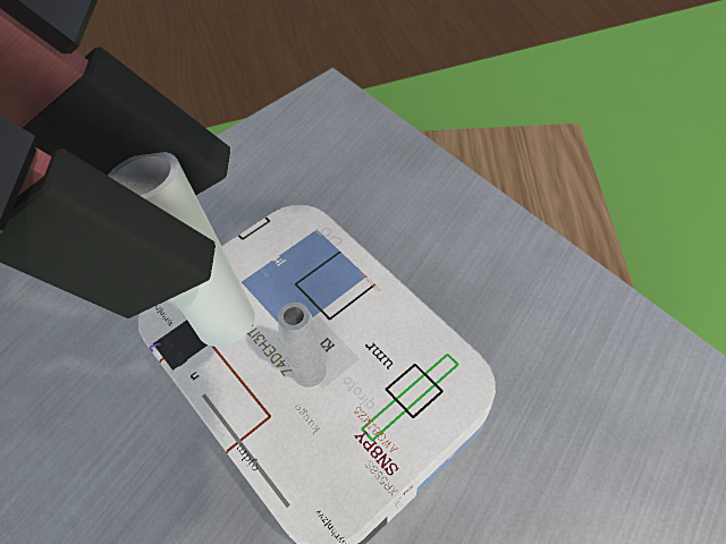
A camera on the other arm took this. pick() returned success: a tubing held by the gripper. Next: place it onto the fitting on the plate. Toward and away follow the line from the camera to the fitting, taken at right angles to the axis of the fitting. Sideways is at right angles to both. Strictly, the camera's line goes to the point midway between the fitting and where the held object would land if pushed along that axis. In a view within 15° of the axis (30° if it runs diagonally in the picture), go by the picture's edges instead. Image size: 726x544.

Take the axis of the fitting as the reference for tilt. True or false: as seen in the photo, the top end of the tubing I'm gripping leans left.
True
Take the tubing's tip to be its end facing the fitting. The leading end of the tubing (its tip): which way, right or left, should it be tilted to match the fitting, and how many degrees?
Left, 4°
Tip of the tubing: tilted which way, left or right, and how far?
4° to the right
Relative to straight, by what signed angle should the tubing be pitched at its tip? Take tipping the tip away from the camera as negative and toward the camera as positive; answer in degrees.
-10°
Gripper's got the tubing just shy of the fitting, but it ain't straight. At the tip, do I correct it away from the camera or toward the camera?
Away
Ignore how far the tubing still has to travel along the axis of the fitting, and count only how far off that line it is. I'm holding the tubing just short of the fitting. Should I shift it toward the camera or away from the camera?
I should shift it away from the camera.
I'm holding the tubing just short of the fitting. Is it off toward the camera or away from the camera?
It's off toward the camera.
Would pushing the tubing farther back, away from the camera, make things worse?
No
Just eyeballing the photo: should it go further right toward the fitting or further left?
It should go further right.
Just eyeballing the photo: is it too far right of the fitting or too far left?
It's too far left.
